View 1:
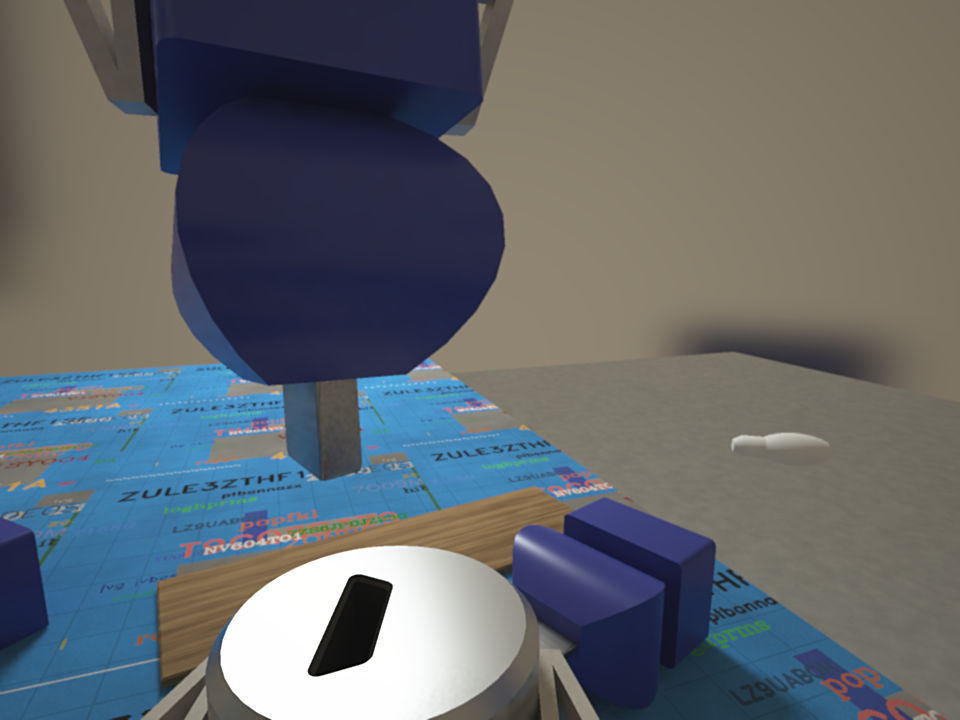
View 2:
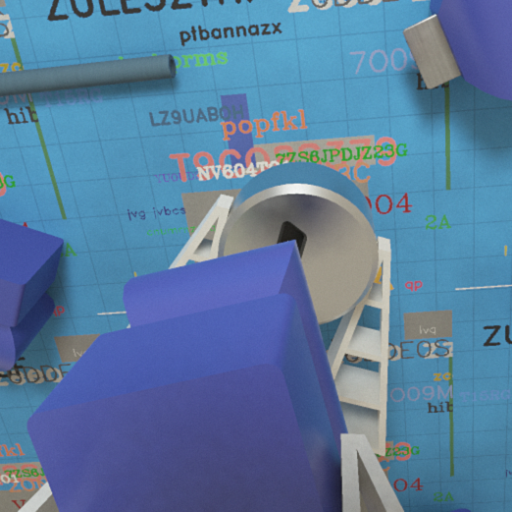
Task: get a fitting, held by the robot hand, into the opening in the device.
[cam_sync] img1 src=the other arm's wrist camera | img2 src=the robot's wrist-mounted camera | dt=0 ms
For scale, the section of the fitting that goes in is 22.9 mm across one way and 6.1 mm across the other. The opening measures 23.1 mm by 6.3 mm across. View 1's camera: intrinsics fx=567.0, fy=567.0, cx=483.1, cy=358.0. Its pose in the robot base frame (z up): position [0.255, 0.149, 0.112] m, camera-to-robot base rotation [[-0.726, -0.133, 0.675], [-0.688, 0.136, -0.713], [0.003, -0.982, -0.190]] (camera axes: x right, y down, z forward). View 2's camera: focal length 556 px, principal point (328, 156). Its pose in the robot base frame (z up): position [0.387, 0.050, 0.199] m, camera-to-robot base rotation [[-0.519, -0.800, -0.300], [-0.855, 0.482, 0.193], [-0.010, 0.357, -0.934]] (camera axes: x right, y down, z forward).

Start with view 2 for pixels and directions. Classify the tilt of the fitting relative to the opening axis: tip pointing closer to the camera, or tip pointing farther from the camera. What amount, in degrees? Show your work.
Tip at (263, 308)
50 mm back along its center line: (221, 450)
If it were straight, that would be at (230, 484)
The difference has a component of 30.5 px closer to the camera
At about 4.67 px/mm, that's 30.5 / 4.67 = 6.5 mm
Its back end leans asin(6.5 / 50) = 7° that way, so its tip points farther from the camera
So: farther, 7°

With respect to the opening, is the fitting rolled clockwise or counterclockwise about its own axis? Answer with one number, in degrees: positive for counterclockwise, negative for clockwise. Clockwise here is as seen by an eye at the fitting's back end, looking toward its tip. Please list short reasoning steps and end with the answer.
Across its tip, its midline runs from (252, 311) to (275, 306)
Matched to the opening, that would run from (252, 305) to (275, 311)
So it's rolled about 30° counterclockwise
So: 30

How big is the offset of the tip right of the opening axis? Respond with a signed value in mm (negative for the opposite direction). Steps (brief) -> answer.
Tip at (263, 308), opening at (286, 261)
Gap along the axis ≈ 24.2 mm
Pushed straight in, it lands at (273, 260)
Its miss has a component of 13.0 px left
Scale that way ≈ 3.44 px/mm
Offset = 13.0 / 3.44 = 3.8 mm
So: -3.8
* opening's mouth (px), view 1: (357, 617)
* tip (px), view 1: (323, 463)
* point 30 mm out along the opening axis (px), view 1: (350, 421)
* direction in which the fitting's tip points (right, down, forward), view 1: [0.06, 1.00, 0.03]
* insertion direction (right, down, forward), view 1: [0.00, 0.99, 0.15]
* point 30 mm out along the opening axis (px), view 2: (277, 323)
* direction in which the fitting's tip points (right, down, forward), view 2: [0.02, -0.19, 0.98]
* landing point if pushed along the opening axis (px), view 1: (330, 621)
